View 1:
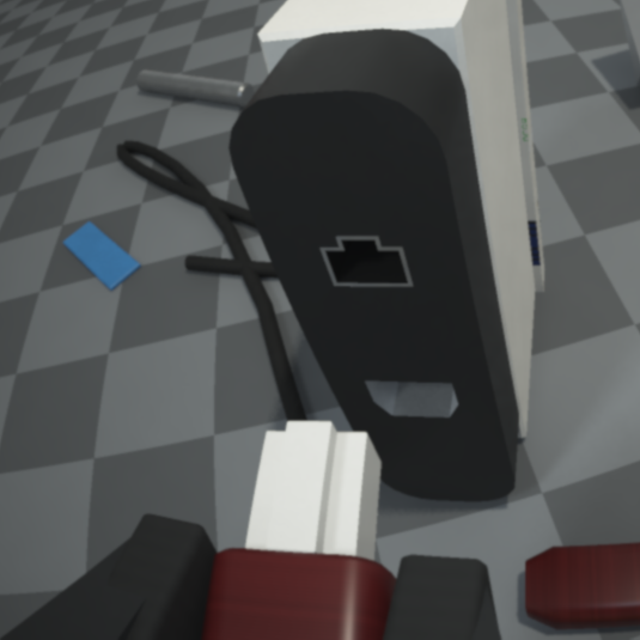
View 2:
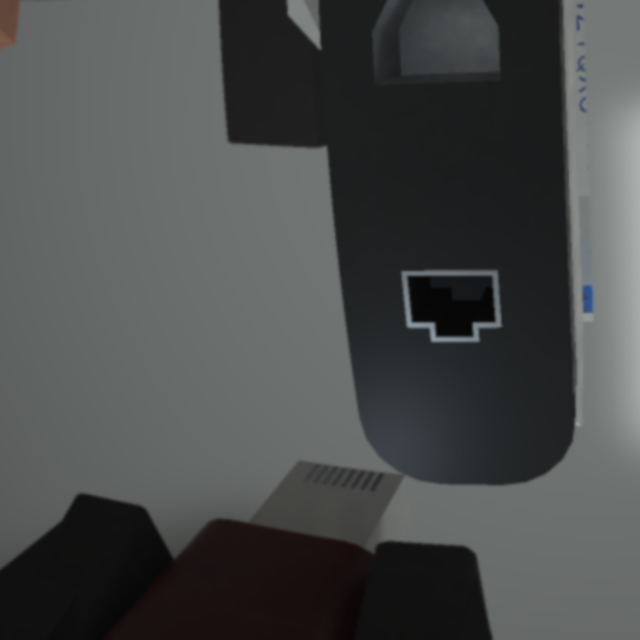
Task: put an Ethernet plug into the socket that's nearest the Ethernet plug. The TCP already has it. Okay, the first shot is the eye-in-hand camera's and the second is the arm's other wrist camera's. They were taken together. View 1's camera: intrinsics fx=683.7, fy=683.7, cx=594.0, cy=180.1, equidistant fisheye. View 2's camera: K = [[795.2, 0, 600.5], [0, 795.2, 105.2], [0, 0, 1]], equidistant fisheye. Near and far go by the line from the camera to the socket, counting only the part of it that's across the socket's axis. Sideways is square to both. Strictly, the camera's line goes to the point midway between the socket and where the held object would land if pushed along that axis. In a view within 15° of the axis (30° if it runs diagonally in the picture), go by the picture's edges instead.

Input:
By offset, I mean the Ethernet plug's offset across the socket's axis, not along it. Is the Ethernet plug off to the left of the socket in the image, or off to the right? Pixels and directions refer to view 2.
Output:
It's off to the left.
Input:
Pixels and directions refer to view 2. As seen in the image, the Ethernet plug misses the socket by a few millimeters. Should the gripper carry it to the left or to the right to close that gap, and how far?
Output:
To the right, 0.8 mm
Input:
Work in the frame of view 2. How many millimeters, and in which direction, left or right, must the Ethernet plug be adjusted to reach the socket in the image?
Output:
0.8 mm, right
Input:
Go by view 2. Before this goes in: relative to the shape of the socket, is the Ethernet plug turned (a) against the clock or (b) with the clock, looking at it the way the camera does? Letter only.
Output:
b
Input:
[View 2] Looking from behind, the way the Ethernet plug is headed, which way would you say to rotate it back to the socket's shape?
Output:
Counterclockwise.
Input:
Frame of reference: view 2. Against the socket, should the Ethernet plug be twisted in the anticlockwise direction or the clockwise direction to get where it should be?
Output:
anticlockwise
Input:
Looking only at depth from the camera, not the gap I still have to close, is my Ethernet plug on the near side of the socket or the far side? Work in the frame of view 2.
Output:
It's on the far side.
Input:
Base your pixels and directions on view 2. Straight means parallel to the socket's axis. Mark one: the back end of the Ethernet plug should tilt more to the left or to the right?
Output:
right
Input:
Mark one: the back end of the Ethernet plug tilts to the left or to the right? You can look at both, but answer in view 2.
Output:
left
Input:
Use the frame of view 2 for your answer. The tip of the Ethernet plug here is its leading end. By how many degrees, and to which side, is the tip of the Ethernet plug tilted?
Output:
5° to the right
